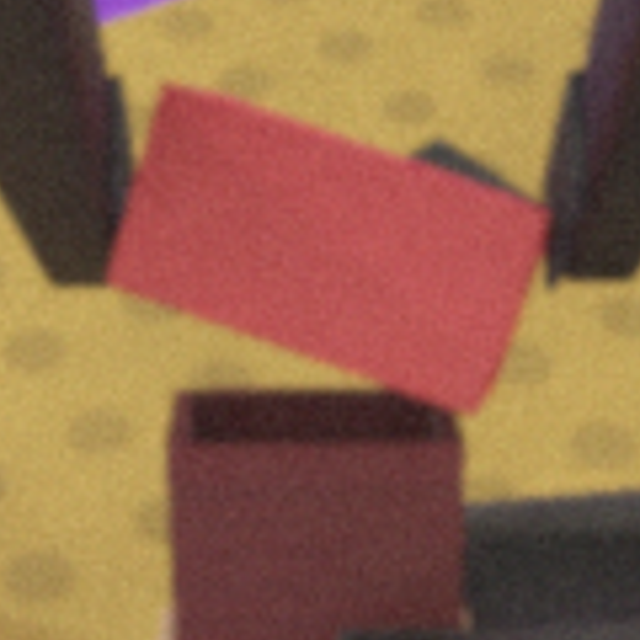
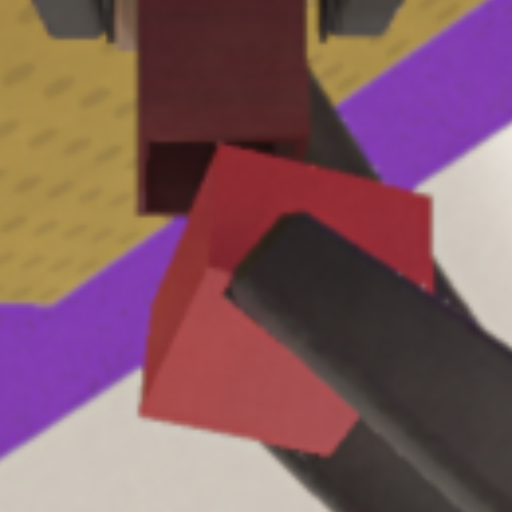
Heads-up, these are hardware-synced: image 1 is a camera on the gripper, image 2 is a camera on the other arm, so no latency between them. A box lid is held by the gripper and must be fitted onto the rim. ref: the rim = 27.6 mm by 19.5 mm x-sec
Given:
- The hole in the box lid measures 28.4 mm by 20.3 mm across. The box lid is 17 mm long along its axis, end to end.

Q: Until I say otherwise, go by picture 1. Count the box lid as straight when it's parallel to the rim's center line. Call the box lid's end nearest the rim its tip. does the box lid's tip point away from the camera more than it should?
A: no
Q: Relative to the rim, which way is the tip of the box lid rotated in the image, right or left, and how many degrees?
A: Left, 18 degrees
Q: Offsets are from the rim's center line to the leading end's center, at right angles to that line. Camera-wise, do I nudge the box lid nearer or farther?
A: farther
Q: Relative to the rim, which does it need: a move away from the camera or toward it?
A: away
